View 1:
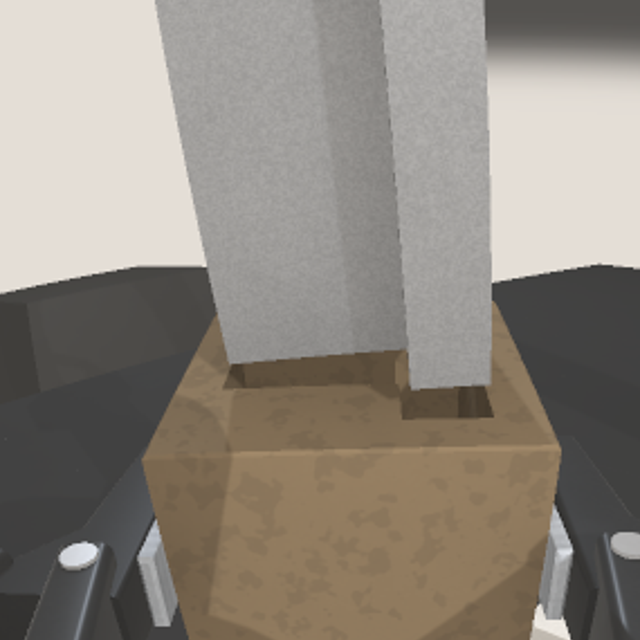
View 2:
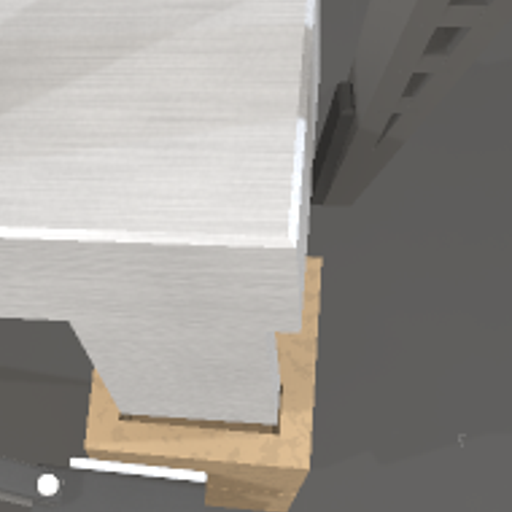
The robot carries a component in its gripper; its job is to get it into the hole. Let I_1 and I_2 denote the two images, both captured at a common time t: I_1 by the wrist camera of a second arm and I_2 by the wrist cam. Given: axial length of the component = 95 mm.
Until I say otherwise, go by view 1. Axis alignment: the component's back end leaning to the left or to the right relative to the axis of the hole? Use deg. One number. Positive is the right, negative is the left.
-3.8
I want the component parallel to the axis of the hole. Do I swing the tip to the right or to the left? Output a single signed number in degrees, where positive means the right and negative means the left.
-3.8
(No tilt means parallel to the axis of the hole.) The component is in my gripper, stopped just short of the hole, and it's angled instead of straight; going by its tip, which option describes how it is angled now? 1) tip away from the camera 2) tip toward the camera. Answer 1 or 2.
1
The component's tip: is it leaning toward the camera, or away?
away
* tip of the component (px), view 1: (354, 327)
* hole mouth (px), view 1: (353, 360)
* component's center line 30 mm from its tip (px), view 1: (328, 101)
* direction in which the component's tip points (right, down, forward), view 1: [0.09, 0.75, 0.65]
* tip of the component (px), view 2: (205, 345)
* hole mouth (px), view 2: (205, 350)
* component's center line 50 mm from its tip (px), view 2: (175, 238)
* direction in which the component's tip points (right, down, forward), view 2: [0.18, 0.36, 0.91]
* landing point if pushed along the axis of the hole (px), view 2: (205, 352)
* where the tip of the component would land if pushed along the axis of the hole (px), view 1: (355, 359)
